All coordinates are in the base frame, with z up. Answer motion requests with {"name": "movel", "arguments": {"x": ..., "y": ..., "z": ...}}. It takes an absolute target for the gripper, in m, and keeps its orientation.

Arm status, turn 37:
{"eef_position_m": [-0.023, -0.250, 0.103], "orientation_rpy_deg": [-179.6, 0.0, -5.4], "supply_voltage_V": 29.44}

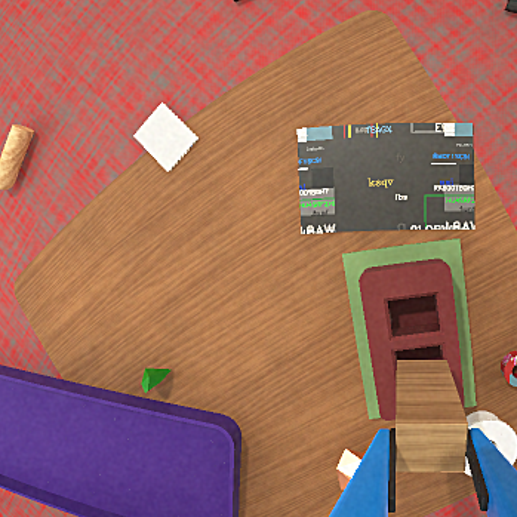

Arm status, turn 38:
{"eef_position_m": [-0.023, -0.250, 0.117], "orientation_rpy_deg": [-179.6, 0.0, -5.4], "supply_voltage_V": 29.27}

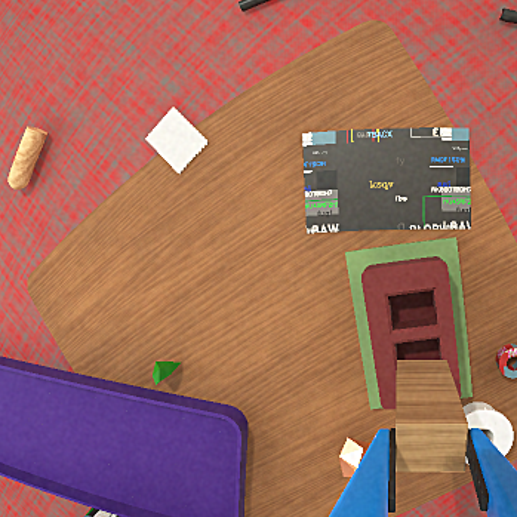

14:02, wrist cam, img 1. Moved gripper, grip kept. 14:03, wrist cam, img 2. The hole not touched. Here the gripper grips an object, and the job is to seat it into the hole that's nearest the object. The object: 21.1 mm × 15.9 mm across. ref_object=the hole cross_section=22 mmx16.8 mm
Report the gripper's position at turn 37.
[-0.023, -0.250, 0.103]
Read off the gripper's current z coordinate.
0.117
